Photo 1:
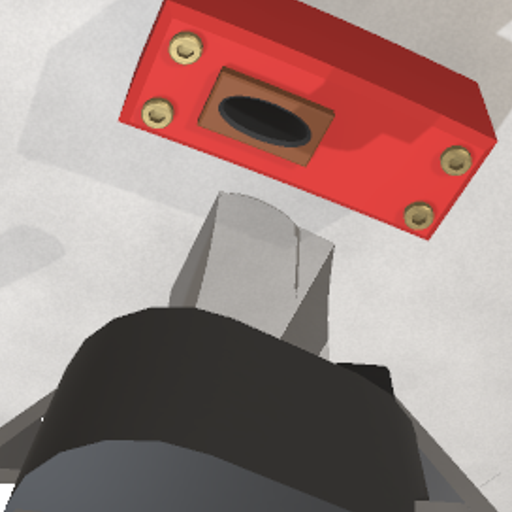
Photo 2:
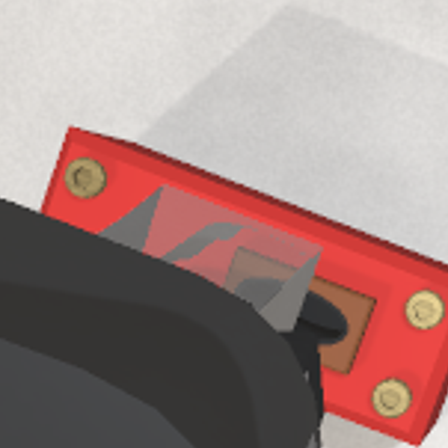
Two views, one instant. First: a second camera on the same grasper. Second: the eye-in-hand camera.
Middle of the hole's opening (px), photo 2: (291, 311)
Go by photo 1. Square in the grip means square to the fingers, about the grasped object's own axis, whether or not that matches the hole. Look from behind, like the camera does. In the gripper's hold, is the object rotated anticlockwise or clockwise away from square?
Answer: It's rotated clockwise by 23 degrees.
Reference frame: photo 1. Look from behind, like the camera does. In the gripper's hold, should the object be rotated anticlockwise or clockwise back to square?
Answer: It should be rotated anticlockwise by 23 degrees.
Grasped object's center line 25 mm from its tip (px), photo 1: (247, 291)
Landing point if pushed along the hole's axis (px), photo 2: (291, 251)
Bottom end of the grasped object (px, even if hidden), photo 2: (259, 251)
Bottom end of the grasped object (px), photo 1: (258, 215)
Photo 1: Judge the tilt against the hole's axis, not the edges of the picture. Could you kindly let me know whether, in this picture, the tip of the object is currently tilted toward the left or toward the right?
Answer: The tip is tilted toward the right.
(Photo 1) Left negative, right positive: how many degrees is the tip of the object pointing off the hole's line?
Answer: 2°
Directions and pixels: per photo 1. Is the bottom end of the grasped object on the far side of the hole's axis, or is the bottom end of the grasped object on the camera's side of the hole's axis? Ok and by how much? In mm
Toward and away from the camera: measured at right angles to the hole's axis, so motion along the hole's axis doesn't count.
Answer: 7.9 mm to the far side
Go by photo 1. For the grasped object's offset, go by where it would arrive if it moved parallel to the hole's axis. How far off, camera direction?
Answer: 7.9 mm too far from the camera.
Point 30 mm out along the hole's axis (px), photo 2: (220, 326)
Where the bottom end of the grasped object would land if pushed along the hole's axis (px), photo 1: (262, 163)
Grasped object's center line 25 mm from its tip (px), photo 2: (199, 307)
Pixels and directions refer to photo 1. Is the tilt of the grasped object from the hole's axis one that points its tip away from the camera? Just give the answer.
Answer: Yes
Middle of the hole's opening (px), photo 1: (265, 121)
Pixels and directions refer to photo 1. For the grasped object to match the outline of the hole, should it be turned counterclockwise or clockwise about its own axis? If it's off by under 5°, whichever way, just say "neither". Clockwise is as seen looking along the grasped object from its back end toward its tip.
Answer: neither
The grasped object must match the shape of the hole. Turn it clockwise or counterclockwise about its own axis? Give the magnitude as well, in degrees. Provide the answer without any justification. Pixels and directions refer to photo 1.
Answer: 2° counterclockwise
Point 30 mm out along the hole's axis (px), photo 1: (258, 232)
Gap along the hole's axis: 15.0 mm
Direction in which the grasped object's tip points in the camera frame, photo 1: [0.02, -0.56, 0.83]
